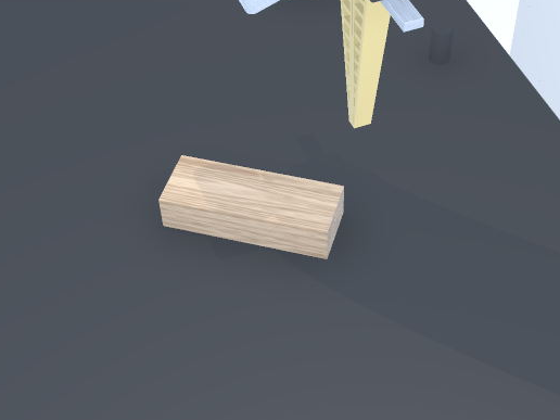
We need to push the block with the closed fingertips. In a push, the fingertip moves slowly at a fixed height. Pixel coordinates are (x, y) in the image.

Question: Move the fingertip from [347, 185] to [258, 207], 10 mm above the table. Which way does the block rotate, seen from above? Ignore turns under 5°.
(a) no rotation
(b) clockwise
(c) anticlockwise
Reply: b
